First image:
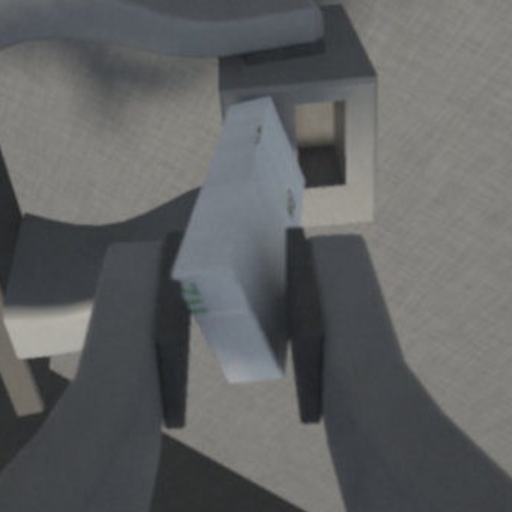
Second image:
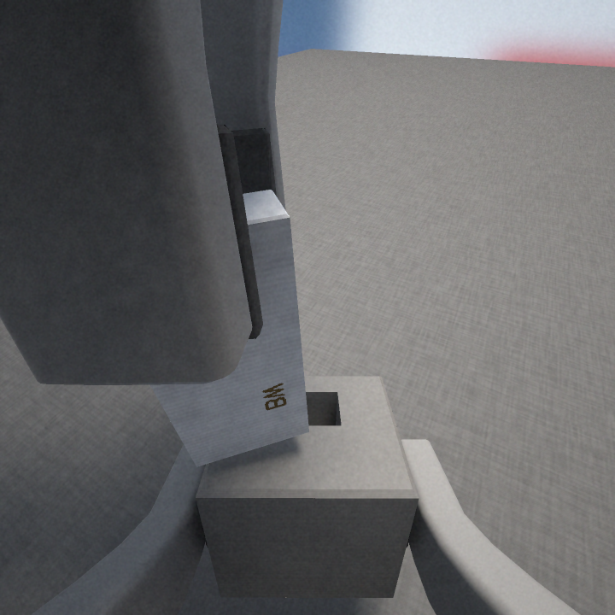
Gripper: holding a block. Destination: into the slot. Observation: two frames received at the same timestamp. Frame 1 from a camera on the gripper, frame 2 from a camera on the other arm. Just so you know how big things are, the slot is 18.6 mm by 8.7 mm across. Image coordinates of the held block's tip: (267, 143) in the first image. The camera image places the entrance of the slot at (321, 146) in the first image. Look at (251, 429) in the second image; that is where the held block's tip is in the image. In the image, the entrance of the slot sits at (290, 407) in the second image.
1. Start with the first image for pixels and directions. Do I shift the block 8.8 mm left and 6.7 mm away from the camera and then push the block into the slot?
No. That move goes the wrong way. Tilt the block's rear end 11° right and 4° away from the camera, pivoting on its tip. Twist it 17° clockwise, as seen from its rear end. Shift the block 8.8 mm right and 6.7 mm away from the camera. Then guide it straight in.
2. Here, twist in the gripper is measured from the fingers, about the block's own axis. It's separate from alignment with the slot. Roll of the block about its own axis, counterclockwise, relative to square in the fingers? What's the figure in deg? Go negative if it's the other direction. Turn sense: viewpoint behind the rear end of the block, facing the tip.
+20
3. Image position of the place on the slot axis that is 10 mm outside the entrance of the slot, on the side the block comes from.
(331, 185)
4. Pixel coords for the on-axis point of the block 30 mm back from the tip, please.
(237, 289)
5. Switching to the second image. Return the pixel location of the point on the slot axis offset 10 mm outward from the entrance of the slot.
(289, 365)
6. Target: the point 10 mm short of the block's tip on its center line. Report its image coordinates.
(239, 390)
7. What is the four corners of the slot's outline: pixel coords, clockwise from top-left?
(245, 391), (337, 392), (341, 425), (237, 425)
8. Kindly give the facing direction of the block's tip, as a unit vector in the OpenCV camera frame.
[0.05, 0.77, 0.63]
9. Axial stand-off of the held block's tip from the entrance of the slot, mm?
4.9 mm
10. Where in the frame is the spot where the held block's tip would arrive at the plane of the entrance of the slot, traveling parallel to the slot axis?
(253, 450)
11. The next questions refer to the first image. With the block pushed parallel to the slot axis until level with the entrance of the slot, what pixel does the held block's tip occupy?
(265, 125)
